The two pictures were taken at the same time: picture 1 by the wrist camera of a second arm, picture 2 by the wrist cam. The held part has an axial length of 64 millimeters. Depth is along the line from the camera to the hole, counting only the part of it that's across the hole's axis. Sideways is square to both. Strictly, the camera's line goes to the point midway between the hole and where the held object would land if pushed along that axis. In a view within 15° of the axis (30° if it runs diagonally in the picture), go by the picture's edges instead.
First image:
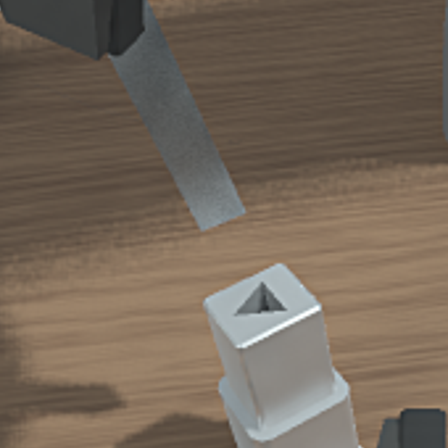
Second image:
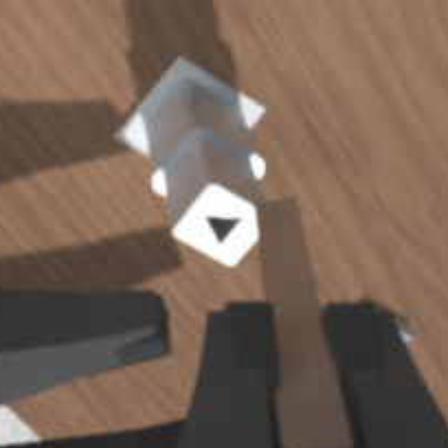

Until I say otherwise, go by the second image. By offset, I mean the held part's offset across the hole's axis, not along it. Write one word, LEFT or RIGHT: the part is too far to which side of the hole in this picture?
RIGHT

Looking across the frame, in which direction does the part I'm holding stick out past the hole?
To the right.

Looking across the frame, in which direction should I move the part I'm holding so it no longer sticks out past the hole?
To the left.

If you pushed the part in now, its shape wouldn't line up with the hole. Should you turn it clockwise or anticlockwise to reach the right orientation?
Turn it clockwise.

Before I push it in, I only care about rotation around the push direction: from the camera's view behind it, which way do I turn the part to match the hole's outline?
Clockwise

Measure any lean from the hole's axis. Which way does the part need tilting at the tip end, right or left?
Left

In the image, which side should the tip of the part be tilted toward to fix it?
Left

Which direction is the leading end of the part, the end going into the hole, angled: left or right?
right

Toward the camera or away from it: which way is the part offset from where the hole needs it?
Toward

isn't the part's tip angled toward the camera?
no

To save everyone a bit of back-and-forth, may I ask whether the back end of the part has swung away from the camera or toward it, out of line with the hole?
Toward
